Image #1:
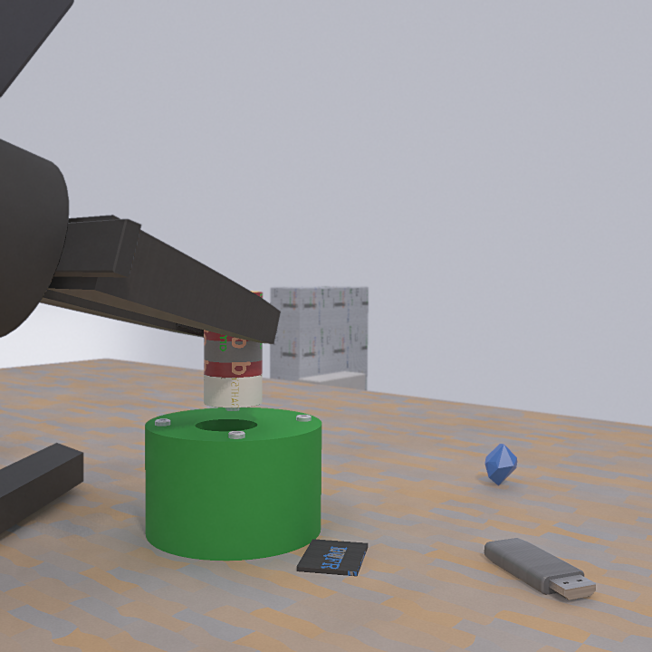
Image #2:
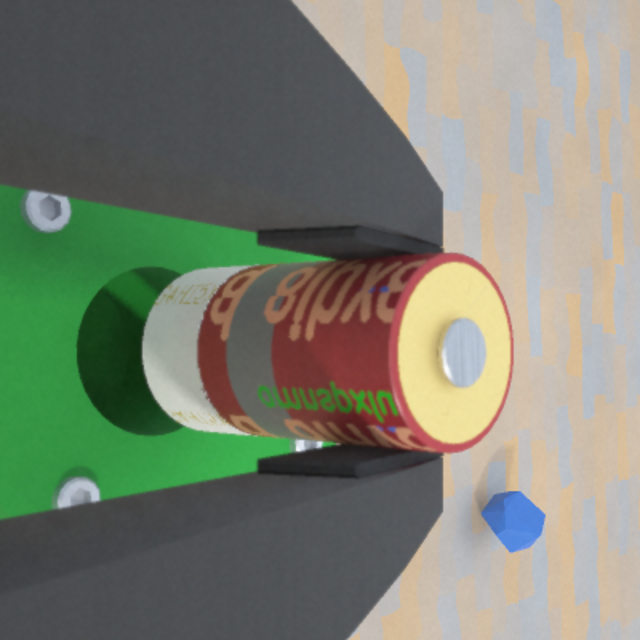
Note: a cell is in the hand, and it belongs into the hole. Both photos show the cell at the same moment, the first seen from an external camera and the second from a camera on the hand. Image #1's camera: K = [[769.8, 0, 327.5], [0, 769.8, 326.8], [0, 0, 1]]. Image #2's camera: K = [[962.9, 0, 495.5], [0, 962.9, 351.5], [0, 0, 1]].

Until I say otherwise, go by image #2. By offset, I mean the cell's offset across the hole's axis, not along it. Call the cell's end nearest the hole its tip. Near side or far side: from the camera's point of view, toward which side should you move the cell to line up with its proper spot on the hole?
Near side
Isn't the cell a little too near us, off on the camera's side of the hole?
No
